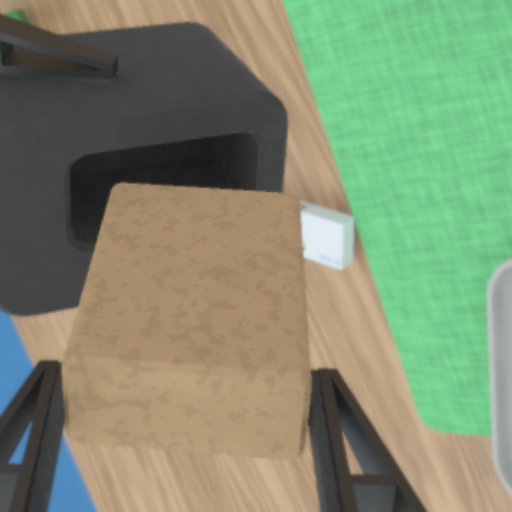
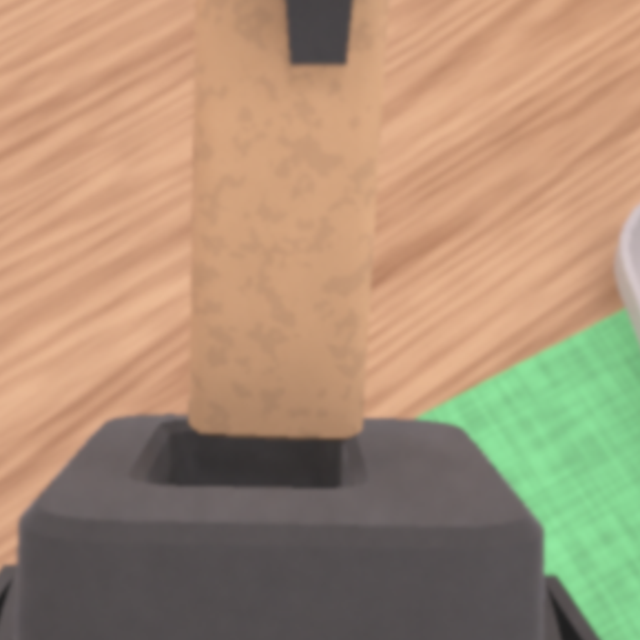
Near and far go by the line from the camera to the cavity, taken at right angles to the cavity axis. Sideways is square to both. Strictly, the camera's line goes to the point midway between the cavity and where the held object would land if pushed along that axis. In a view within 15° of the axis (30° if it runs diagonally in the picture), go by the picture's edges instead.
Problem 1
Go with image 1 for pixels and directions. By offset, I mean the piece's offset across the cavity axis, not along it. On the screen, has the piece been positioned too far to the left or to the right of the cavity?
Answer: It has been positioned too far to the right.
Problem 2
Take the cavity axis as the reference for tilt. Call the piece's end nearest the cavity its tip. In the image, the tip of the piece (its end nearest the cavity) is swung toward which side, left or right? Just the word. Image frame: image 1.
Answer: right
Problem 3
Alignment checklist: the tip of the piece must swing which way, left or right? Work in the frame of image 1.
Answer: left
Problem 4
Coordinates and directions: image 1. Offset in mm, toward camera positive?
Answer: -4 mm
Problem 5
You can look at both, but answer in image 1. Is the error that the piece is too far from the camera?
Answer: Yes
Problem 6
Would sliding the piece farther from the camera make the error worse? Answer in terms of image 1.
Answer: Yes
